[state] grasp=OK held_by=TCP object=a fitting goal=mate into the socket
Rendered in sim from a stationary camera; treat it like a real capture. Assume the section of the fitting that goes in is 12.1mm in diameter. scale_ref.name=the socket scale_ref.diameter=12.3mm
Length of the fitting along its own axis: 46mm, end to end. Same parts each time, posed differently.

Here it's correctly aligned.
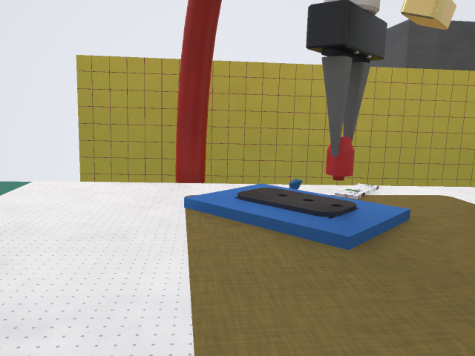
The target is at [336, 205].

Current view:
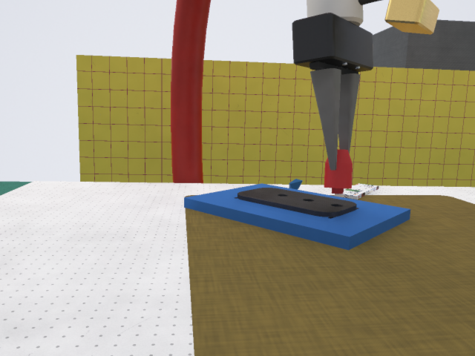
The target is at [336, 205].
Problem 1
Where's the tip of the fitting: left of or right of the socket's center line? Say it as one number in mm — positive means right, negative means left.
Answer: 0
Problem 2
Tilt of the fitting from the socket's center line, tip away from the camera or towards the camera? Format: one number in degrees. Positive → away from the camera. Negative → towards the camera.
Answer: -9
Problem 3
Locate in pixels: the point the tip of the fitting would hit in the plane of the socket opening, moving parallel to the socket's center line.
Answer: [336, 208]

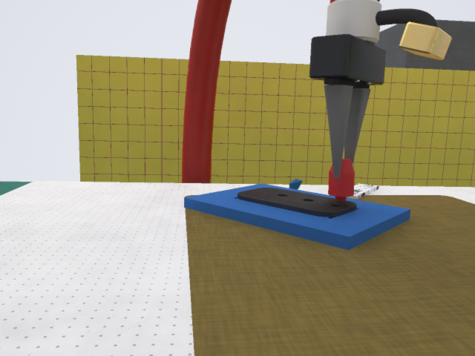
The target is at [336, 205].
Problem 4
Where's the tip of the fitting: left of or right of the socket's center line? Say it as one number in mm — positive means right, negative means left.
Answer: 4
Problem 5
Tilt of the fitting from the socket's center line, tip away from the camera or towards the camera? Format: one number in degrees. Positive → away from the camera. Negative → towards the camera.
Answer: -1
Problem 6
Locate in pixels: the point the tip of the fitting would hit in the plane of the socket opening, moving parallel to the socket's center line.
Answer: [340, 201]

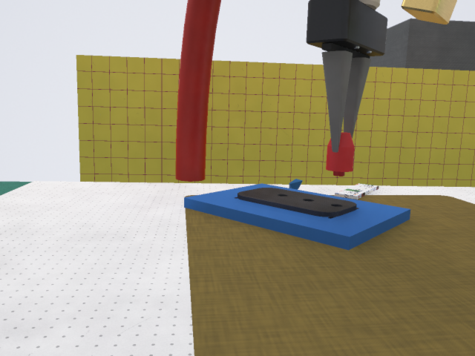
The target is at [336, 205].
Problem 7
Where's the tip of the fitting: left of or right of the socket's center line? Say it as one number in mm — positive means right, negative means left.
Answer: 0
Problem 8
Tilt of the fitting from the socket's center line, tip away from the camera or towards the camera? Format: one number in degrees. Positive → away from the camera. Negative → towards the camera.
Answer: 0
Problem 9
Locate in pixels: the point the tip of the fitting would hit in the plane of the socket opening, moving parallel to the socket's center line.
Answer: [336, 205]
